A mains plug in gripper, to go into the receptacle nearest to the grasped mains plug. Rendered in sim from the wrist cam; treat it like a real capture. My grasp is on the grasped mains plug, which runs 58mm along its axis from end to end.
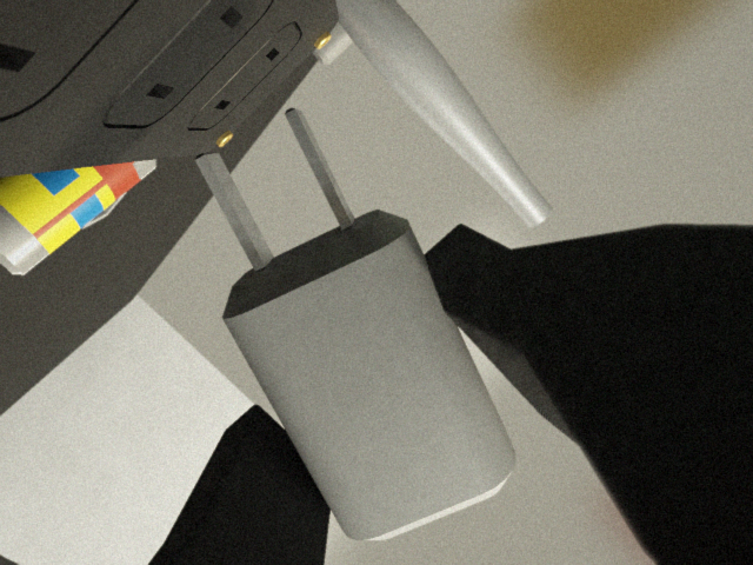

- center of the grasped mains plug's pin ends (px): (248, 132)
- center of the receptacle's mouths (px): (196, 55)
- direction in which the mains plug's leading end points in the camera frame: [-0.43, -0.88, -0.22]
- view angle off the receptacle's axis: 75°
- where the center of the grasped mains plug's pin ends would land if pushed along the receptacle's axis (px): (187, 67)
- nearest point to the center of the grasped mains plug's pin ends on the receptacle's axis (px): (258, 121)
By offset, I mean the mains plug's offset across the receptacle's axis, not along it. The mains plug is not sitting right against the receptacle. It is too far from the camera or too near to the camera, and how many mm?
Too far from the camera, by 1 mm.
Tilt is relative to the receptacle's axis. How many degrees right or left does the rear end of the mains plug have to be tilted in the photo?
17° right.
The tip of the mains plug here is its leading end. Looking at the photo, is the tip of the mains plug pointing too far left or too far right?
It's pointing too far right.
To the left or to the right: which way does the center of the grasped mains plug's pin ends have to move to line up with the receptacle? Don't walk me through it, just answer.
right
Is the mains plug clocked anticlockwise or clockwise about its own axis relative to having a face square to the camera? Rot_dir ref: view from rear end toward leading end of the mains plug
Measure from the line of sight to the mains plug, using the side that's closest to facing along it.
anticlockwise
